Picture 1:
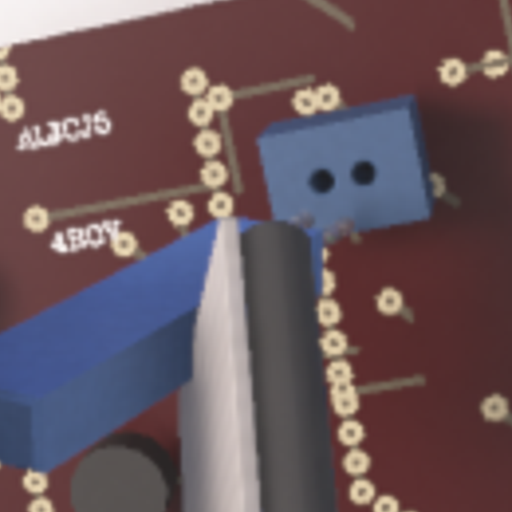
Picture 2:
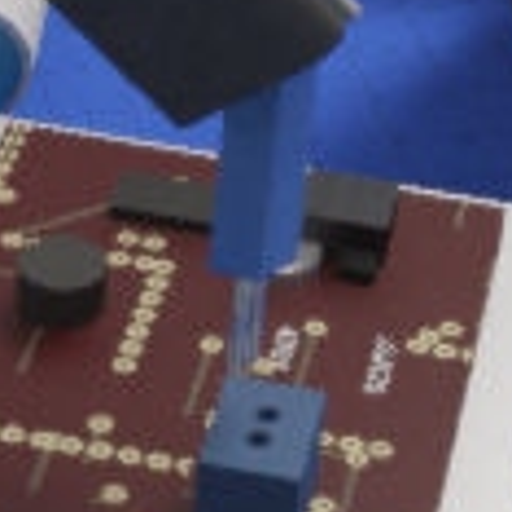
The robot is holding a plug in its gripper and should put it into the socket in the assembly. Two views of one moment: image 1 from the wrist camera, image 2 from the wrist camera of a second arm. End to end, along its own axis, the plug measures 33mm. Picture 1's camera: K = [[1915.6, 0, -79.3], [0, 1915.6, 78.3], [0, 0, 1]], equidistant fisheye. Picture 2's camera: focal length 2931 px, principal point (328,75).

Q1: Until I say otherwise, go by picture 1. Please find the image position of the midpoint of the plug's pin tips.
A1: (326,222)

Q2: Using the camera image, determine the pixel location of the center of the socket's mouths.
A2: (343,177)

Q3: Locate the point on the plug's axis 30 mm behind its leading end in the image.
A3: (25,399)

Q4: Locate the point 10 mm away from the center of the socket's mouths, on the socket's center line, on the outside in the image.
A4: (326,206)

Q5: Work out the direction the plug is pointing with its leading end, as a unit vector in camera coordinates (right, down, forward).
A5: [0.61, -0.20, 0.76]

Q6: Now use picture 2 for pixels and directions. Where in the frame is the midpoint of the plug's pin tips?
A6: (242,366)

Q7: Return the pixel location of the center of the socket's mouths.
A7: (263,426)

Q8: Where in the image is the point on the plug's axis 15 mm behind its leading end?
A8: (266,133)

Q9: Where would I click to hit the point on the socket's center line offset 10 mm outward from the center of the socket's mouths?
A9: (274,298)

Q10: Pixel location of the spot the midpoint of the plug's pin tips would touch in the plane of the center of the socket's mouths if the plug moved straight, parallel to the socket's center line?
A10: (238,411)

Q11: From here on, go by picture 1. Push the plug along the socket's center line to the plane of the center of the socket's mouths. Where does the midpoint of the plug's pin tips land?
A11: (332,211)

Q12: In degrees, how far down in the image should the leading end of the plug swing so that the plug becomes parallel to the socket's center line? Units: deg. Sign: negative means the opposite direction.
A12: 7

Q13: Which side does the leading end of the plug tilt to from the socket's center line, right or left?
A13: Right

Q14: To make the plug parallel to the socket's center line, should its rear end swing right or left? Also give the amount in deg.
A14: Right, 20°

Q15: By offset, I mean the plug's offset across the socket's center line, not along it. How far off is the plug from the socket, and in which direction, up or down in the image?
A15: 2.0 mm down

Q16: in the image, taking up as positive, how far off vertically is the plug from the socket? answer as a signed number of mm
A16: -2.0 mm

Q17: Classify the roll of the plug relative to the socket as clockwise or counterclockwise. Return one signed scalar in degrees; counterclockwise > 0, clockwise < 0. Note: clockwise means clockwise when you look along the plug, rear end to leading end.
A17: -13

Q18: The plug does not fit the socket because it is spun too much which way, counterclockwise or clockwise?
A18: clockwise

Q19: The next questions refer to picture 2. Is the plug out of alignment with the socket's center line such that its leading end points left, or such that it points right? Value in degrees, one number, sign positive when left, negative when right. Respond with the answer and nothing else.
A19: 1

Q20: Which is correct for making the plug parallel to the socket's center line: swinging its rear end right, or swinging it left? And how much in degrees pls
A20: Left, 1°

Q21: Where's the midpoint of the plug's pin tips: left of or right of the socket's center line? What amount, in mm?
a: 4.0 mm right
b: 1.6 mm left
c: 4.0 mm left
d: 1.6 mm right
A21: b

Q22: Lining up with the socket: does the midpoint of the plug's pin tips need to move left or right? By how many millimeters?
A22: Right, 1.6 mm
